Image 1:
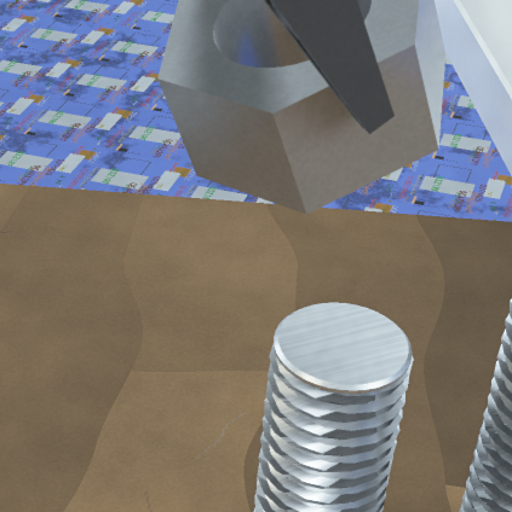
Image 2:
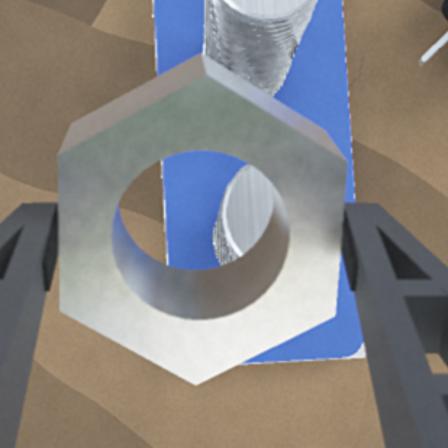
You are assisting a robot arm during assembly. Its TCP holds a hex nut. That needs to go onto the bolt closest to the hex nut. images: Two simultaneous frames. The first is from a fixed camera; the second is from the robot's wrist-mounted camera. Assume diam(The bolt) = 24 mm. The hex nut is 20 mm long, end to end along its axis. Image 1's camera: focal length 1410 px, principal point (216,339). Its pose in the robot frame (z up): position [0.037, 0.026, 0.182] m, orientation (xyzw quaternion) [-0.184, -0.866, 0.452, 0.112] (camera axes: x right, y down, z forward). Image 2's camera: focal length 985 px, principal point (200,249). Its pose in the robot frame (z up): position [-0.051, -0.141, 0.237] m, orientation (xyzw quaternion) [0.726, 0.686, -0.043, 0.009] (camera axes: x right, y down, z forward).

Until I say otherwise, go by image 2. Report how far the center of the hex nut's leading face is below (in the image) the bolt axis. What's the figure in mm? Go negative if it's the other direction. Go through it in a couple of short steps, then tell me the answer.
Leading end at (196,196), bolt at (283,213)
Gap along the axis ≈ 33.6 mm
Pushed straight on, it lands at (195,215)
Its miss has a component of 1.2 px toward the bottom of the picture
Scale that way ≈ 5.26 px/mm
Offset = 1.2 / 5.26 = 0.2 mm
Final answer: 0.2
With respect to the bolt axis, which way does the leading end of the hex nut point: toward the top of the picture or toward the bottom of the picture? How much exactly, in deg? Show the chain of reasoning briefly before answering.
Leading end at (196,196)
20 mm back along its center line: (200,237)
If it were straight, that would be at (196,181)
The difference has a component of 55.0 px toward the bottom of the picture
At about 7.35 px/mm, that's 55.0 / 7.35 = 7.5 mm
Its rear end leans asin(7.5 / 20) = 22° that way, so its leading end points toward the top of the picture
Final answer: 22° up
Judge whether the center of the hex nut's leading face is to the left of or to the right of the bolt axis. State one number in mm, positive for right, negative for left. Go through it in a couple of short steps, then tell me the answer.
Leading end at (196,196), bolt at (283,213)
Gap along the axis ≈ 33.6 mm
Pushed straight on, it lands at (195,215)
Its miss has a component of 87.7 px left
Scale that way ≈ 5.28 px/mm
Offset = 87.7 / 5.28 = 16.6 mm
Final answer: -16.6
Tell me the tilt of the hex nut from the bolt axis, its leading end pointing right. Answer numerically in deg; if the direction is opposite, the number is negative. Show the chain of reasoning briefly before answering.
Leading end at (196,196)
20 mm back along its center line: (200,237)
If it were straight, that would be at (196,181)
The difference has a component of 4.2 px right
At about 7.37 px/mm, that's 4.2 / 7.37 = 0.6 mm
Its rear end leans asin(0.6 / 20) = 2° that way, so its leading end points left
Final answer: -2
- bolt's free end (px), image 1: (343,342)
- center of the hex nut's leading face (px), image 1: (322,116)
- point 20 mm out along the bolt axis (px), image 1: (358,243)
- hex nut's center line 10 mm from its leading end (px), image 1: (307,68)
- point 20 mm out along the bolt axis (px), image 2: (294,203)
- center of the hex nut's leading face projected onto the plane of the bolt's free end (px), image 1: (301,285)
